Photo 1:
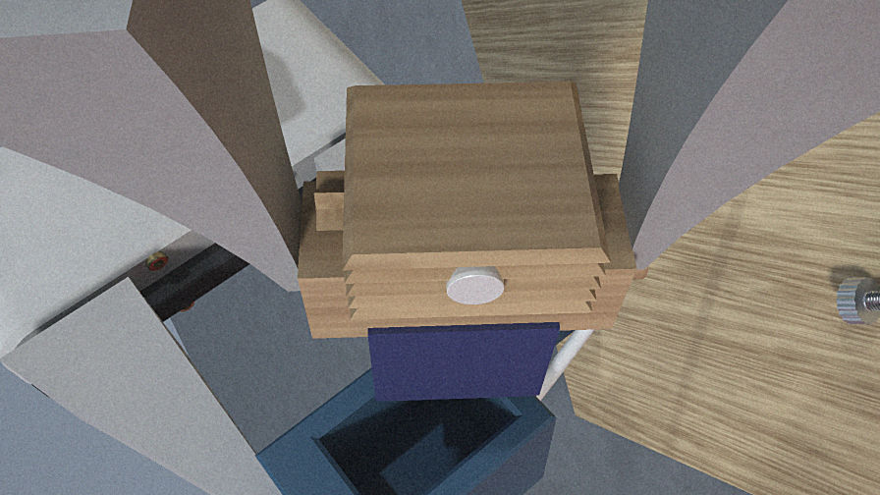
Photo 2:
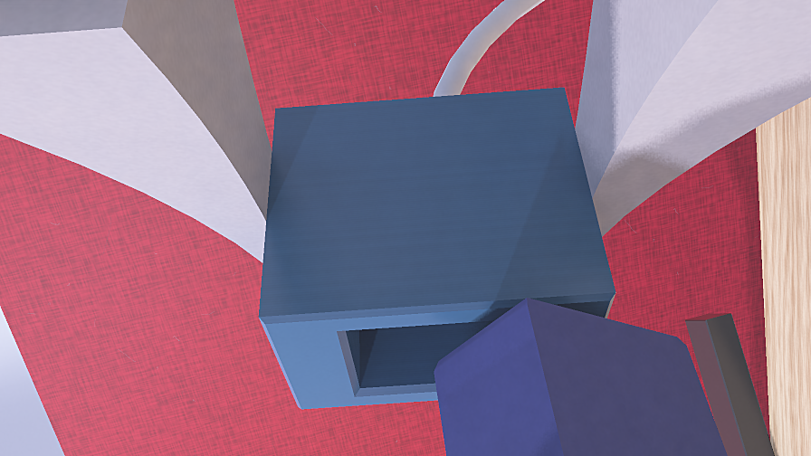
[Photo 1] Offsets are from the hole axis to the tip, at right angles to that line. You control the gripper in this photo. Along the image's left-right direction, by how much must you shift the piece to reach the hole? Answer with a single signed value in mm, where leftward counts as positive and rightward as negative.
+8.9 mm

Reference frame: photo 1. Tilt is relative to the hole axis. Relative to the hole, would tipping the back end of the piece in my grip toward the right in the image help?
No

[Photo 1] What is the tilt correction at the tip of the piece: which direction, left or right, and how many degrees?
Right, 4°

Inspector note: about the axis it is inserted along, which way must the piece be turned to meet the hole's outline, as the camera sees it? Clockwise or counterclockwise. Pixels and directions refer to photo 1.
counterclockwise

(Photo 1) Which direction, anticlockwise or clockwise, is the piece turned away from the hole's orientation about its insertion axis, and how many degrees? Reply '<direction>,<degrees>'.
clockwise,37

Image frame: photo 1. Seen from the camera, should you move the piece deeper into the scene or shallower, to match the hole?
Shallower

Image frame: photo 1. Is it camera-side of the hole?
No.
